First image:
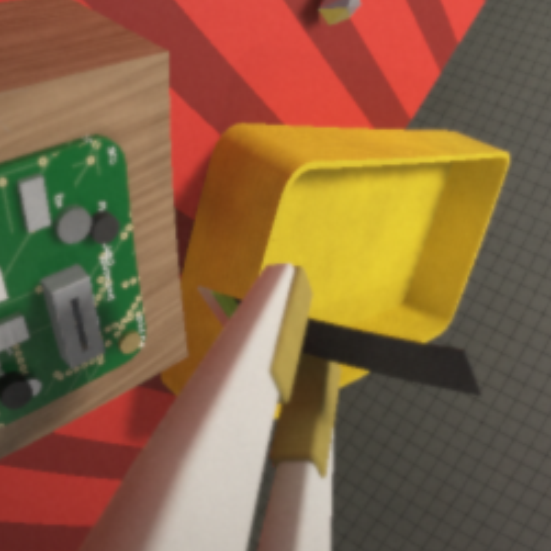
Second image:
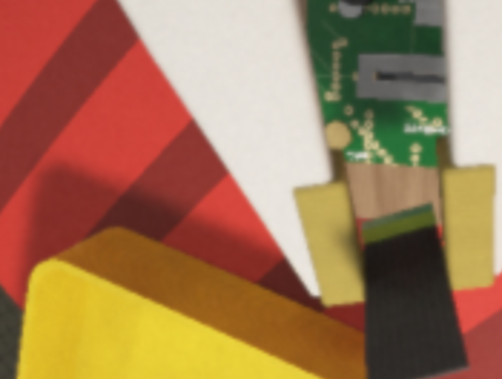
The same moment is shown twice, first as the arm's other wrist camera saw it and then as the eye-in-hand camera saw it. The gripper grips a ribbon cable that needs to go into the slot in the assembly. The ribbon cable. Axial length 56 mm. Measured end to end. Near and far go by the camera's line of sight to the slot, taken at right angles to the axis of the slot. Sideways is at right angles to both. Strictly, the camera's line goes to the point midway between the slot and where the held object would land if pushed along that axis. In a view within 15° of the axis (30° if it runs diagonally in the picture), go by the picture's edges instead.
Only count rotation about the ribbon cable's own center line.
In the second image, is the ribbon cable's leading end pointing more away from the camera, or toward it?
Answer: away

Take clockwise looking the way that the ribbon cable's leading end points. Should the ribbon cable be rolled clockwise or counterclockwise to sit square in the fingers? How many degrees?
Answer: 10 deg clockwise
